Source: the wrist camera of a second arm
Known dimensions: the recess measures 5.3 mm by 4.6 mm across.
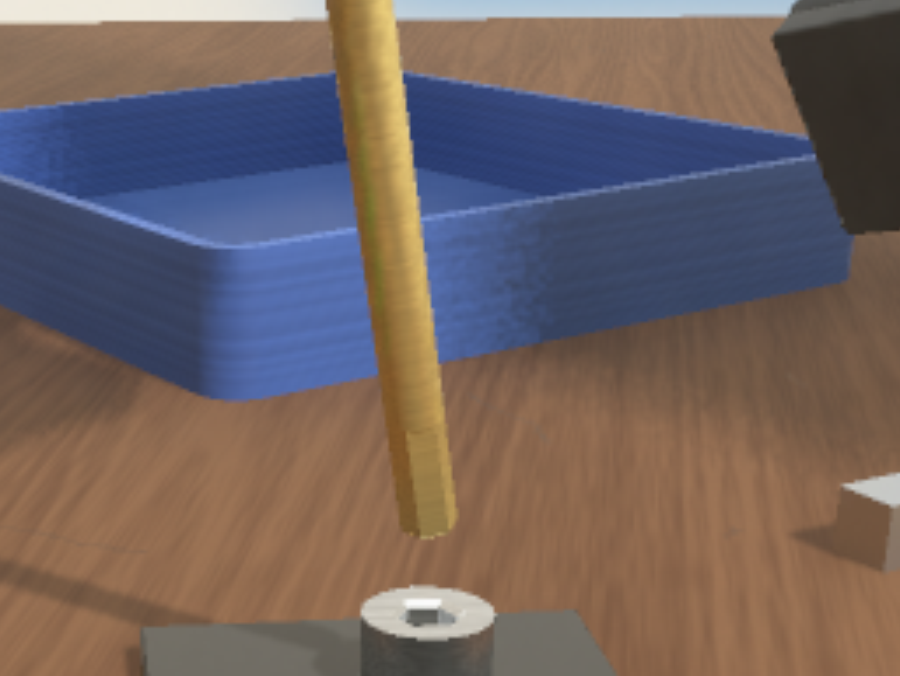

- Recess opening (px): (427, 612)
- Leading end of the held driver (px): (429, 527)
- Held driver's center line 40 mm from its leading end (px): (365, 47)
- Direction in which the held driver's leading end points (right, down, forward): [0.20, 0.86, 0.47]
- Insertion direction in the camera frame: [0.04, 0.92, 0.39]
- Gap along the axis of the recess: 7.6 mm
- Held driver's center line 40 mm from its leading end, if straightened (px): (446, 29)
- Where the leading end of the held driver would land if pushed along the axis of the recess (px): (426, 611)
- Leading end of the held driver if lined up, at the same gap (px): (430, 528)

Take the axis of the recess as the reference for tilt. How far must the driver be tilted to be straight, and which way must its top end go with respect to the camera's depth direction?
7 degrees, top end away from the camera

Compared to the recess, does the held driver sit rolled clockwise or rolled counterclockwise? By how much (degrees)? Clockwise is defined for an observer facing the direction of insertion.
Hard to tell from this view: somewhere between 13° clockwise and 15° counterclockwise. A closer look or another angle would help.

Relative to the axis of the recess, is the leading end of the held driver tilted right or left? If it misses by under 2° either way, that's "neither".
Right

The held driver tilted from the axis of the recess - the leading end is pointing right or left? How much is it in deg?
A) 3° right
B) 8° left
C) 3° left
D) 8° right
D
